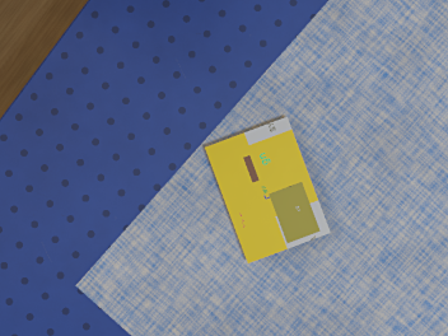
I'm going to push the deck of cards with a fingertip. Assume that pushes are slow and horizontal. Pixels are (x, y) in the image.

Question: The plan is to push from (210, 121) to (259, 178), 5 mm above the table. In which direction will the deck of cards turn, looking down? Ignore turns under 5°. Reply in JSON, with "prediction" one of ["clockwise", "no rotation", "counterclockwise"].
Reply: {"prediction": "no rotation"}
